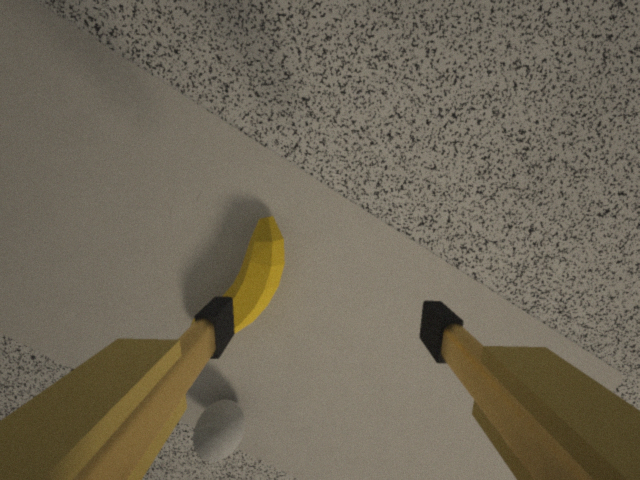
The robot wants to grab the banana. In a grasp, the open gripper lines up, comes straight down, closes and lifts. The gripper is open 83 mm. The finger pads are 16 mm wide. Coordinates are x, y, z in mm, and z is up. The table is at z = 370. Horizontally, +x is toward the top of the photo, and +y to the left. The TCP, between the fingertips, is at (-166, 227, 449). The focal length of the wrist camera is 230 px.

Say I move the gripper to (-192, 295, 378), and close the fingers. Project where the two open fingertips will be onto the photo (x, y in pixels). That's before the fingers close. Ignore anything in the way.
(182, 299) and (290, 301)

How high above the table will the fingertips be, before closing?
8 mm

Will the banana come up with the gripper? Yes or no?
Yes
